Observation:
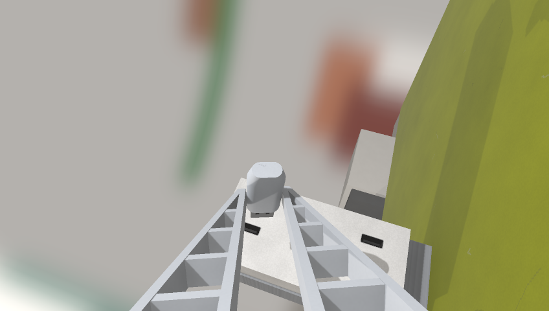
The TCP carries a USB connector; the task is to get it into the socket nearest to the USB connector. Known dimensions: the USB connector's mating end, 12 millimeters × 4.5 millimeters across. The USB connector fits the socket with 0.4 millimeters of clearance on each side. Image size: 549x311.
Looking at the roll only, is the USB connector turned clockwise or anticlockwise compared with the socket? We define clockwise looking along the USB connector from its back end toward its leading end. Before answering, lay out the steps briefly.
Across its leading end, its midline runs from [250, 213] to [273, 213]
Matched to the socket, that would run from [251, 209] to [272, 217]
So it's rolled about 23° anticlockwise
=> Anticlockwise
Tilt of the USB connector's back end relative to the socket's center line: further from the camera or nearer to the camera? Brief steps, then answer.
Leading end at [261, 213]
30 mm back along its center line: [265, 187]
If it were straight, that would be at [259, 186]
The difference has a component of 2.4 px nearer to the camera
At about 1.93 px/mm, that's 2.4 / 1.93 = 1.2 mm
Its back end leans asin(1.2 / 30) = 2° that way, so its leading end points further from the camera
=> Nearer
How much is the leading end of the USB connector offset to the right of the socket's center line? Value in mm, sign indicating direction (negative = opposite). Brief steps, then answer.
Leading end at [261, 213], socket at [249, 228]
Gap along the axis ≈ 29.3 mm
Pushed straight in, it lands at [263, 233]
Its miss has a component of 13.1 px to the right
Scale that way ≈ 1.65 px/mm
Offset = 13.1 / 1.65 = 7.9 mm
=> 7.9
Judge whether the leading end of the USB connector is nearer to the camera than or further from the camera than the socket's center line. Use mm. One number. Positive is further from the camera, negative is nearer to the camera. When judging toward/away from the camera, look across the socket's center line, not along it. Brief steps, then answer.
Leading end at [261, 213], socket at [249, 228]
Gap along the axis ≈ 29.3 mm
Pushed straight in, it lands at [263, 233]
Its miss has a component of 7.6 px nearer to the camera
Scale that way ≈ 1.57 px/mm
Offset = 7.6 / 1.57 = 4.8 mm
=> -4.8
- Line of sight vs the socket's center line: 22°
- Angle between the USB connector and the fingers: 44°
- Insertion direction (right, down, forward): [0.00, 0.56, 0.83]
